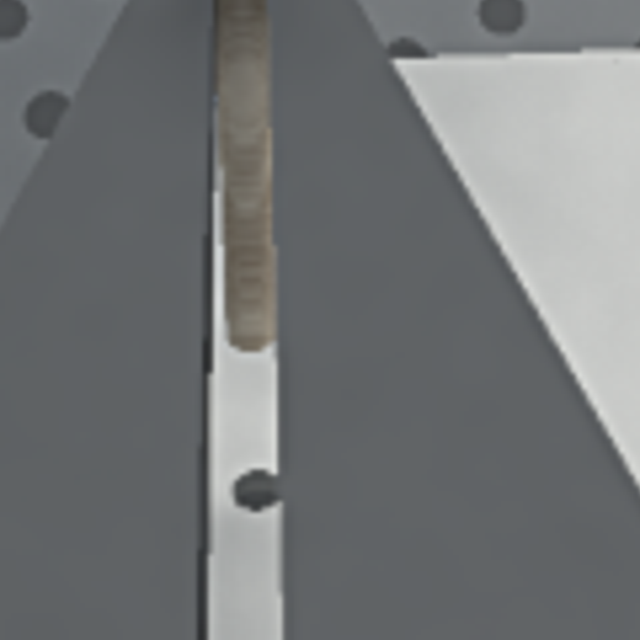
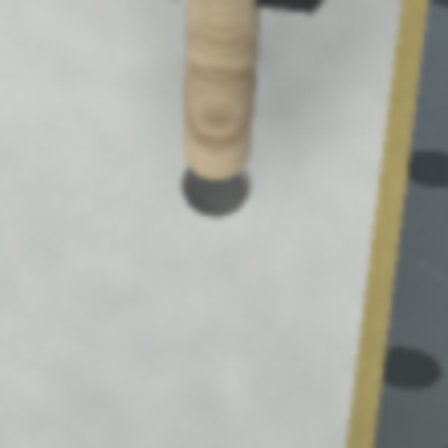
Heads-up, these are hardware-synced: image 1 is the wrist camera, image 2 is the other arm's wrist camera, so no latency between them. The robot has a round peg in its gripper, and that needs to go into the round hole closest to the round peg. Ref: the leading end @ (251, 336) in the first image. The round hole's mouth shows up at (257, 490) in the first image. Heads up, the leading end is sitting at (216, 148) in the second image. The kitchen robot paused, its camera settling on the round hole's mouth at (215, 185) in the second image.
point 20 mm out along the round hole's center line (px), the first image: (248, 308)
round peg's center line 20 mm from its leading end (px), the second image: (223, 19)
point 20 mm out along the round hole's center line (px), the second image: (226, 68)
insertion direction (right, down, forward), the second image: [0.04, 0.35, 0.94]
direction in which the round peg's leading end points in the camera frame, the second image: [0.05, 0.35, 0.93]
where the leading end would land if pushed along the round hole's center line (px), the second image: (209, 228)
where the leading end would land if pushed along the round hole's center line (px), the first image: (257, 462)
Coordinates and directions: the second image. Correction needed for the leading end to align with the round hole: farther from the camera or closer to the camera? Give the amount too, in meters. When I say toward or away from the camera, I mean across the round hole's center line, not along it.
farther, 0.0030 m
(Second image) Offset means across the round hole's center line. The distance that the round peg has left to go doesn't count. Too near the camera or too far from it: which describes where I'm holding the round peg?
Too near the camera.
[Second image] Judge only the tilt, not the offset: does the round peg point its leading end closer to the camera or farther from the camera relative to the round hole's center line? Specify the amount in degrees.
0°
